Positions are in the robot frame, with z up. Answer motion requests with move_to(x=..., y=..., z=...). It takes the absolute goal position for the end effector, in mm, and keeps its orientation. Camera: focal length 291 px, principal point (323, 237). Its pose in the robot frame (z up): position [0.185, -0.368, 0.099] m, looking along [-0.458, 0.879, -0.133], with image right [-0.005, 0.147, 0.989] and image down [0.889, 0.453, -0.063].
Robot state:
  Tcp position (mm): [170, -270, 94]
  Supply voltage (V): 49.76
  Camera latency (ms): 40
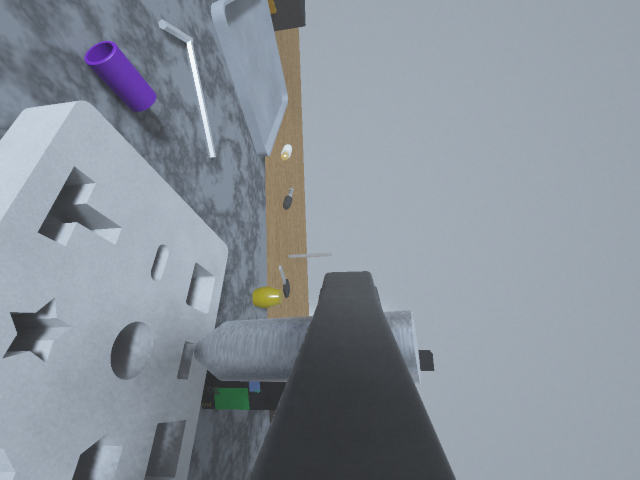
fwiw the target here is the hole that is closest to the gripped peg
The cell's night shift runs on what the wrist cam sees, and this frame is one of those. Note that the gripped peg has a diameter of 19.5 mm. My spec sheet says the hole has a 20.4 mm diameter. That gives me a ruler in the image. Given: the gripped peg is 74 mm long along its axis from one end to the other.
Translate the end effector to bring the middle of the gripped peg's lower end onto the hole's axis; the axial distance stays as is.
move_to(x=169, y=-269, z=94)
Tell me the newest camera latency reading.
40 ms
